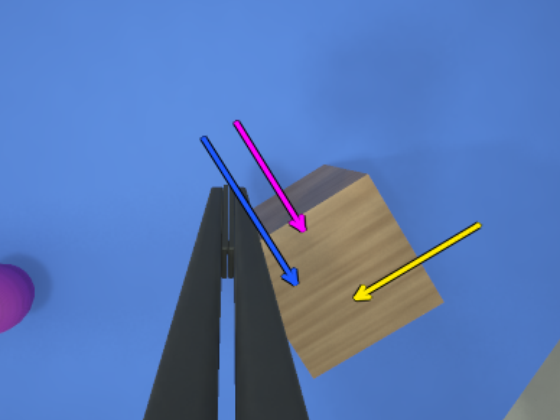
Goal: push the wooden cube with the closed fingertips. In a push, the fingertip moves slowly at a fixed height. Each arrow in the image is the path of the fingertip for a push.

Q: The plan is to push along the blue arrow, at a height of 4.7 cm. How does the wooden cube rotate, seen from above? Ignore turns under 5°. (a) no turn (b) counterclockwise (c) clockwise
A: b

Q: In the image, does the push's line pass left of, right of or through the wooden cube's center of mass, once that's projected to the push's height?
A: Left of it

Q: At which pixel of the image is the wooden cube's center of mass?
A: (319, 254)
